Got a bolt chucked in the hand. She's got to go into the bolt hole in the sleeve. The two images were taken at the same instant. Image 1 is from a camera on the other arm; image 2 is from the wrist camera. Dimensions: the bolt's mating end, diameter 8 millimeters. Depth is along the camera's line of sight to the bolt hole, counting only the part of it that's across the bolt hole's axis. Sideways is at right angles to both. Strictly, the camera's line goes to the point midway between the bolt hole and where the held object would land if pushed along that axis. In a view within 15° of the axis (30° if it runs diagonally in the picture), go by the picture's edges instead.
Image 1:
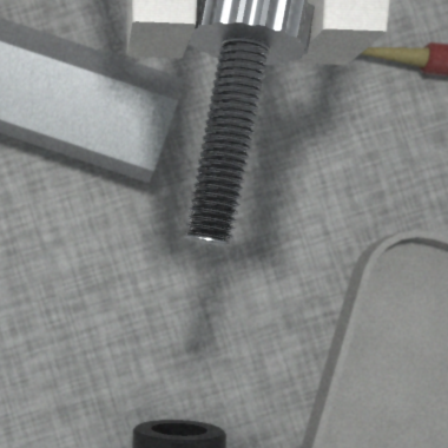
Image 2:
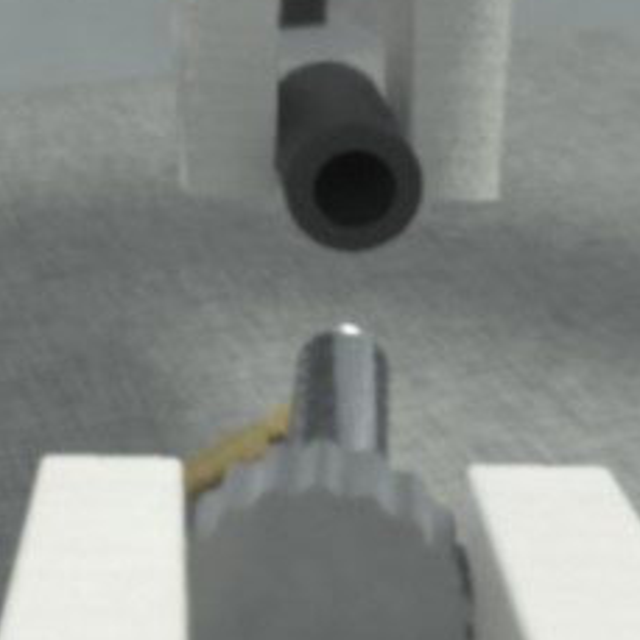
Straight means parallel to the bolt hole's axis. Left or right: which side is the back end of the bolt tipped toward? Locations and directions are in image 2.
Left

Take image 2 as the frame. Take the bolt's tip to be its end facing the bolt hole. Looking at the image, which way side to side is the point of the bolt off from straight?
Right

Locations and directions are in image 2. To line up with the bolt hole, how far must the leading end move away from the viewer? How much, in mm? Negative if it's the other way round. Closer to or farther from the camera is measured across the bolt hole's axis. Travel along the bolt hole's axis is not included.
-3.8

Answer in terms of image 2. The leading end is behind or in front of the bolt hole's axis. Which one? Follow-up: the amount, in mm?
behind, 3.8 mm

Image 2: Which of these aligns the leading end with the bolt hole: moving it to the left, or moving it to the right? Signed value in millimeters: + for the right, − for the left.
6.6
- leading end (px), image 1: (207, 242)
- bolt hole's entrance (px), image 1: (179, 429)
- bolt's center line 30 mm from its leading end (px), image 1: (243, 56)
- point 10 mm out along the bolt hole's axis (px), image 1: (180, 363)
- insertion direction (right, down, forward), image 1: [-0.01, 1.00, 0.01]
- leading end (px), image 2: (343, 366)
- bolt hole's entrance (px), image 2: (354, 189)
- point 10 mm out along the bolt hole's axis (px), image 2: (369, 224)
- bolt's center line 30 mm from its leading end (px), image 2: (326, 555)
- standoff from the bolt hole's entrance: 28.4 mm
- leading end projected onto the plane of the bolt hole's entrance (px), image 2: (304, 244)
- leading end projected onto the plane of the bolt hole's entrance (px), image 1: (205, 421)
